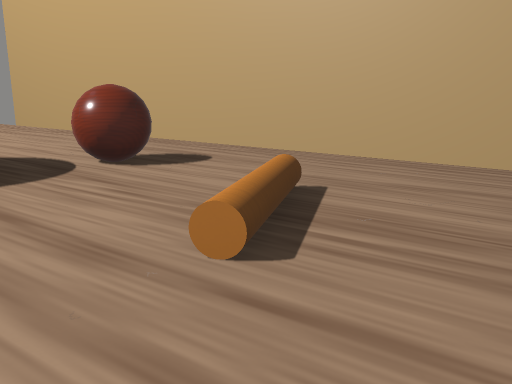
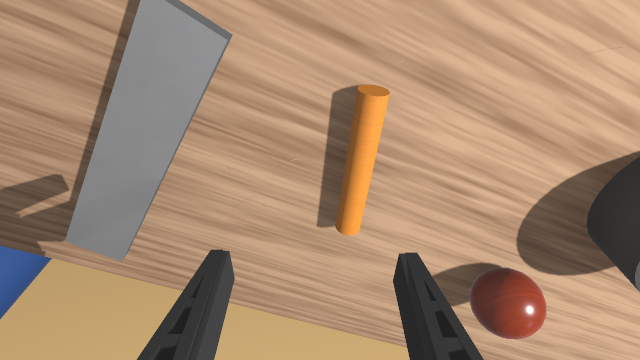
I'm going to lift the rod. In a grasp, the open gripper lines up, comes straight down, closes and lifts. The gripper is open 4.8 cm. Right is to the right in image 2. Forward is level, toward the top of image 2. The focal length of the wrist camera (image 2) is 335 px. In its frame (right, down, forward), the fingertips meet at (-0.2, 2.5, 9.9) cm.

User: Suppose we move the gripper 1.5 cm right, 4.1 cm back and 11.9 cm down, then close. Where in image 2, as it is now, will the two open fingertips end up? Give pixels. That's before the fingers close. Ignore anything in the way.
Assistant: (304, 163) and (377, 165)

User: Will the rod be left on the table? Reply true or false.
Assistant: false

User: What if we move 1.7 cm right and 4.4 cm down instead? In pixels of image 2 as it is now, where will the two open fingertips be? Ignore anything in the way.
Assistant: (297, 178) and (416, 180)

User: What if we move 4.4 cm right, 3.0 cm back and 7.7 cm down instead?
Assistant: (354, 188) and (444, 190)
